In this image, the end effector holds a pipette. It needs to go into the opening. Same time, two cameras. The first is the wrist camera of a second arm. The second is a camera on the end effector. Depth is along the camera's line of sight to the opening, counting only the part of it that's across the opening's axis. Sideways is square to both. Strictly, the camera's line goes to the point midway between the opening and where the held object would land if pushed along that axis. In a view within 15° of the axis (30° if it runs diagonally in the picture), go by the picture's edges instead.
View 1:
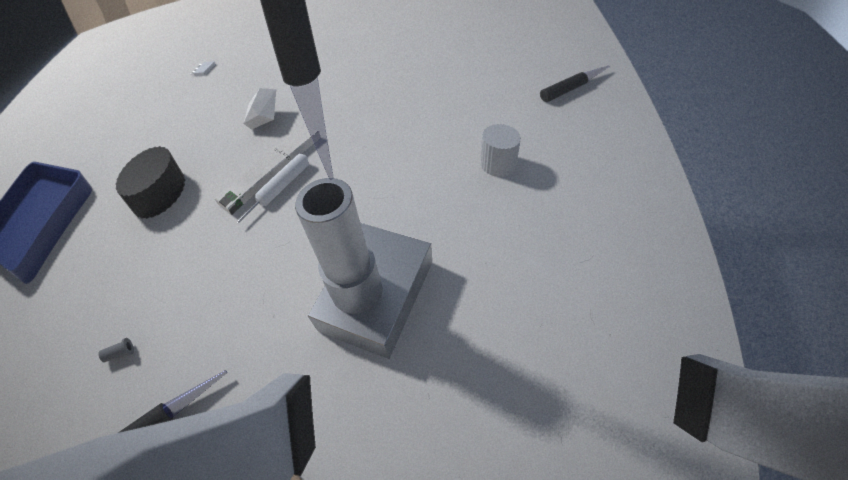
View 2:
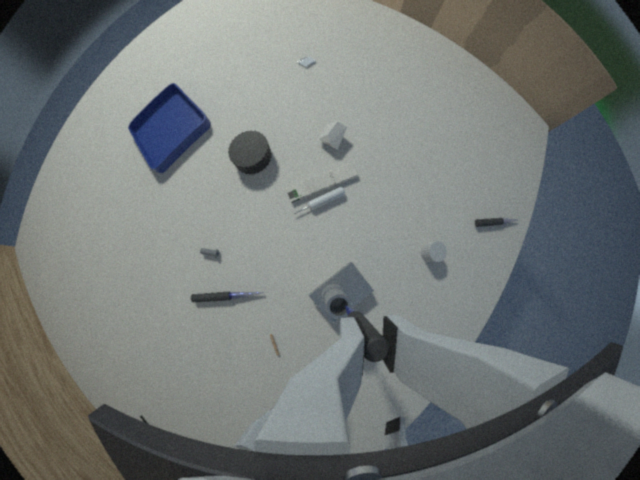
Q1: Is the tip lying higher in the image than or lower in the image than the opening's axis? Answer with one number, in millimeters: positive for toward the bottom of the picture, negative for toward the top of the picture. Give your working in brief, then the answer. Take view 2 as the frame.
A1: Tip at (346, 306), opening at (339, 306)
Gap along the axis ≈ 6.3 mm
Pushed straight in, it lands at (345, 305)
Its miss has a component of 1.4 px toward the top of the picture
Scale that way ≈ 1.23 px/mm
Offset = 1.4 / 1.23 = 1.1 mm
So: -1.1
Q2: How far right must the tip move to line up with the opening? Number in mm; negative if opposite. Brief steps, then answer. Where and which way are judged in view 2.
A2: Tip at (346, 306), opening at (339, 306)
Gap along the axis ≈ 6.3 mm
Pushed straight in, it lands at (345, 305)
Its miss has a component of 6.5 px right
Scale that way ≈ 1.26 px/mm
Offset = 6.5 / 1.26 = 5.2 mm
So: -5.2
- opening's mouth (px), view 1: (323, 198)
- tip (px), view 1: (331, 178)
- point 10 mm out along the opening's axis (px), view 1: (316, 178)
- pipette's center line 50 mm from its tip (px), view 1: (295, 48)
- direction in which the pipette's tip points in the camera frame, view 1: [0.04, 0.58, 0.81]
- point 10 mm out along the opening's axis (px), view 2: (340, 309)
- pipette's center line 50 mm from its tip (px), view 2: (357, 322)
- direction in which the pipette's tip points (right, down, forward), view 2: [-0.01, 0.10, 1.00]
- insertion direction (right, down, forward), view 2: [-0.01, 0.10, 1.00]
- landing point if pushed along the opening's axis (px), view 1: (335, 190)
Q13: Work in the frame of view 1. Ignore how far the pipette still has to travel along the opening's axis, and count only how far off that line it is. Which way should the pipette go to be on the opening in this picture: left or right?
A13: left
